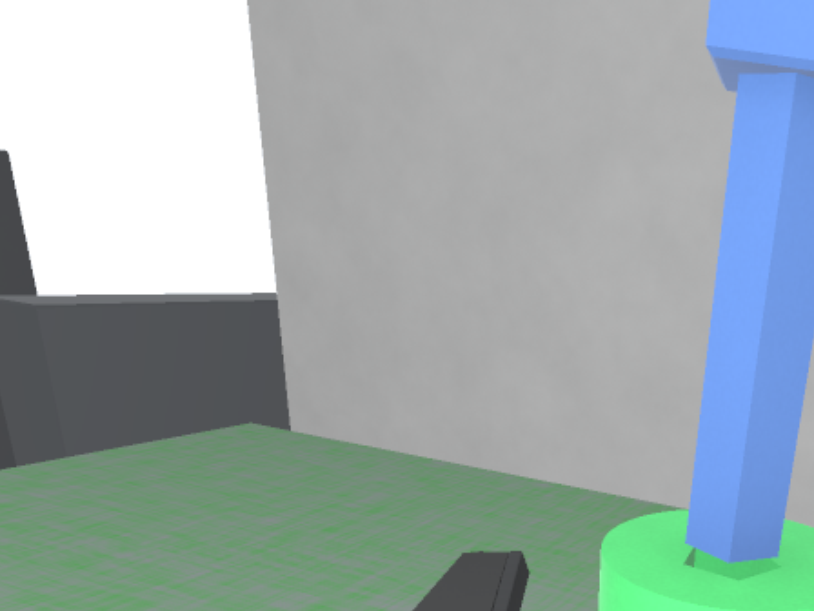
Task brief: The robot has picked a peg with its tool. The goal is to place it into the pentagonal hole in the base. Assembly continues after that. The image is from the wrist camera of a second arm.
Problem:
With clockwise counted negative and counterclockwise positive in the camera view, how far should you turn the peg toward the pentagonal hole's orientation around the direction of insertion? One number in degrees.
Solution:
+13°
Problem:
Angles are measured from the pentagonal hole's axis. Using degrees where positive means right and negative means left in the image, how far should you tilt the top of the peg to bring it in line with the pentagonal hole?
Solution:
-2°
